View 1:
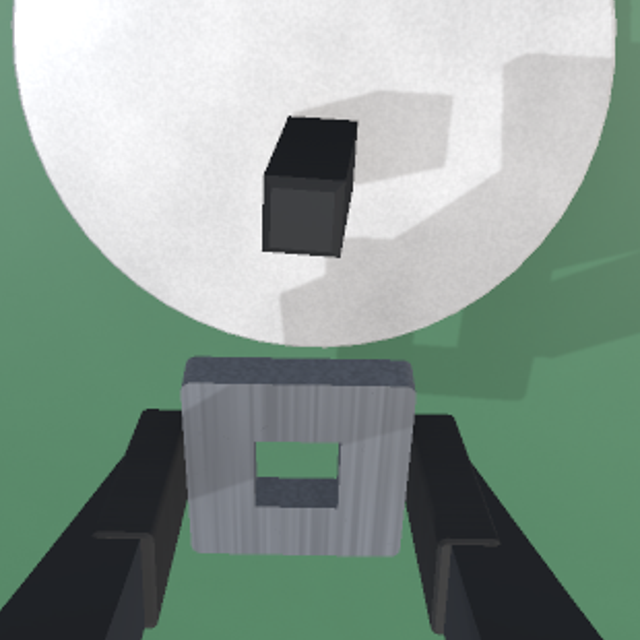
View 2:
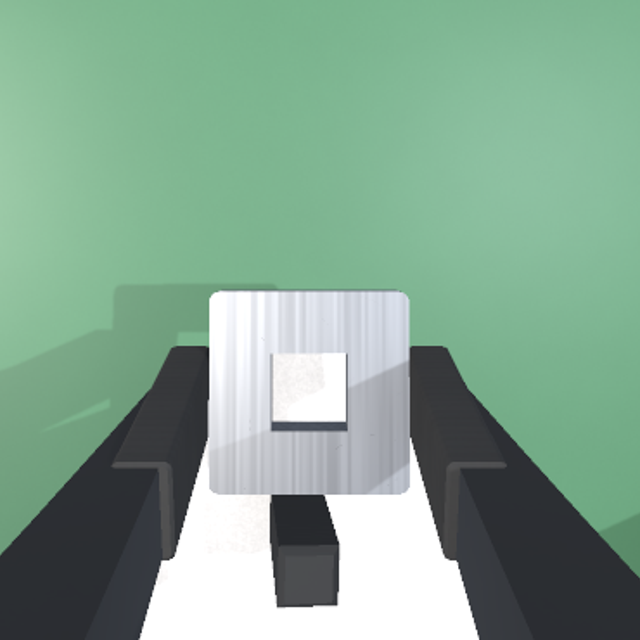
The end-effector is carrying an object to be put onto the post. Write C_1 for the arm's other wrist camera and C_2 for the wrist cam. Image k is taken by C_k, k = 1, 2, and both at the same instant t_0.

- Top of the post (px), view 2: (309, 579)
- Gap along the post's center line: 3.0 mm
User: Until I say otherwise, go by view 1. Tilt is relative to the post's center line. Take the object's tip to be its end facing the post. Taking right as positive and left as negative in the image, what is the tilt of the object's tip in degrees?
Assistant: -6°
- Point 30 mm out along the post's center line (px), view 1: (275, 310)
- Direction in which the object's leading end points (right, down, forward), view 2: [0.00, 0.04, 1.00]
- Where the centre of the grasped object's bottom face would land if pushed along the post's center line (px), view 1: (299, 436)
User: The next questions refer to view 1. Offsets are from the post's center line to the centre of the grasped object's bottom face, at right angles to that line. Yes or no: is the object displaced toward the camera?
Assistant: No
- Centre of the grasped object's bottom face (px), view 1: (297, 446)
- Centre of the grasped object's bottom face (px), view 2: (309, 384)
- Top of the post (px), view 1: (301, 220)
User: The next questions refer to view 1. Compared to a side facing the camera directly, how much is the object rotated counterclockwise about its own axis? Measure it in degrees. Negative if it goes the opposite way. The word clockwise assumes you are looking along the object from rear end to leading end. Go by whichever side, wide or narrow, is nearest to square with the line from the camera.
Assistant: 0
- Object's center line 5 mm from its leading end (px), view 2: (309, 389)
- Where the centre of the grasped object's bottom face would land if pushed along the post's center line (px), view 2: (307, 380)
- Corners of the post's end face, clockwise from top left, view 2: (285, 556), (333, 555), (332, 603), (284, 604)
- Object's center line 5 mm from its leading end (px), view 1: (297, 465)
